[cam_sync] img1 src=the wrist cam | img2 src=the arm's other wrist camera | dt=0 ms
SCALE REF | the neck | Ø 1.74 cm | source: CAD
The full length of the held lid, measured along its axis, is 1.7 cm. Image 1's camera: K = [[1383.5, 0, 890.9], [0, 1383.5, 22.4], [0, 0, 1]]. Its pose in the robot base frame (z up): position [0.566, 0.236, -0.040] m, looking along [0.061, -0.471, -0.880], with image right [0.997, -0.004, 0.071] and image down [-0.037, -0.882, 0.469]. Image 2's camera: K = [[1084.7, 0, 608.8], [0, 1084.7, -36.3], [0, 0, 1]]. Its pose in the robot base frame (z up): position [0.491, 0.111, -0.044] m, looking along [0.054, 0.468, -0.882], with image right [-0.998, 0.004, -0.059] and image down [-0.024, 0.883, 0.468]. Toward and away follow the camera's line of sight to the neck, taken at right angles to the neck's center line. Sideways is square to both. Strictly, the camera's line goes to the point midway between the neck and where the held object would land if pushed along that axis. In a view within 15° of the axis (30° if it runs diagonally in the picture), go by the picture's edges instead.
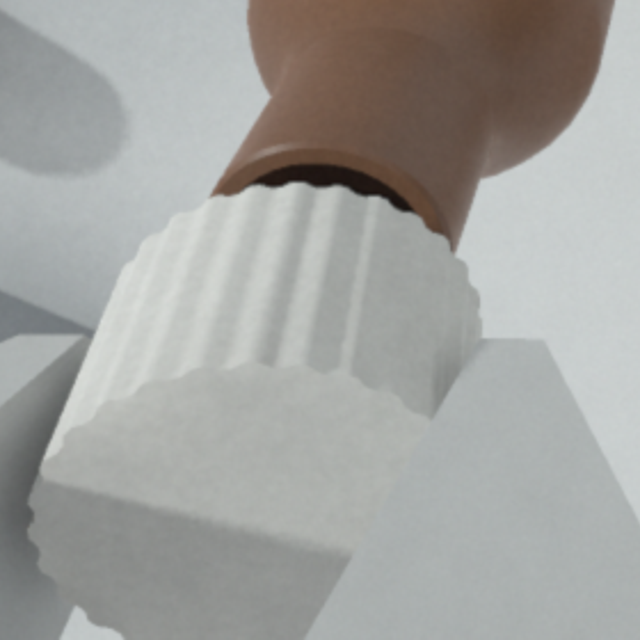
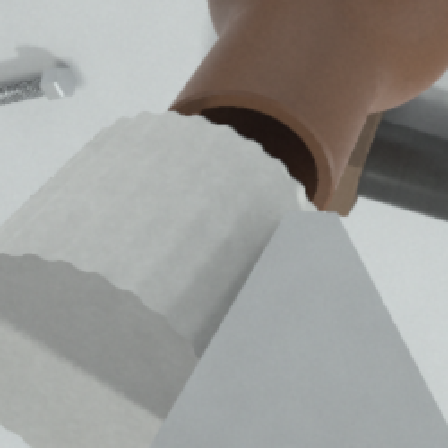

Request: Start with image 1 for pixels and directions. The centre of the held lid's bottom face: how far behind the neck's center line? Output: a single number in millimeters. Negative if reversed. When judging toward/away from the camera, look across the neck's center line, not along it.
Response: 0.3
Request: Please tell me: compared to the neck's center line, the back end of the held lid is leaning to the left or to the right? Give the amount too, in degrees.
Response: Right, 7.7°
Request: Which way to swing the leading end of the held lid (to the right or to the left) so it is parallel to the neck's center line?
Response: Right
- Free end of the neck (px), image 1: (328, 245)
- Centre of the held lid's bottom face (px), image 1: (302, 327)
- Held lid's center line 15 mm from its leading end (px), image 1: (265, 494)
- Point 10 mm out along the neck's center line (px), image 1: (284, 337)
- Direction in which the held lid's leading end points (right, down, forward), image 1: [-0.22, -0.46, 0.86]
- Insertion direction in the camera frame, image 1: [-0.07, -0.47, 0.88]
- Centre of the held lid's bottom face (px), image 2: (202, 221)
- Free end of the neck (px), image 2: (243, 168)
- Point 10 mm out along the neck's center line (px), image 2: (201, 241)
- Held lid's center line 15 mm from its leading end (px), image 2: (96, 353)
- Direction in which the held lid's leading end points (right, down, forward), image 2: [0.21, -0.46, 0.86]
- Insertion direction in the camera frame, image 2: [0.06, -0.47, 0.88]
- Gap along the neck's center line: 8.2 mm
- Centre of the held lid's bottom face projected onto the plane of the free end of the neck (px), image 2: (237, 162)
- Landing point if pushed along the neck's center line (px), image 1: (336, 252)
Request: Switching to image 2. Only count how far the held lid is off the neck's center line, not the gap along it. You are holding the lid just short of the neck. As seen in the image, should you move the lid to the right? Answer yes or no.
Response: Yes
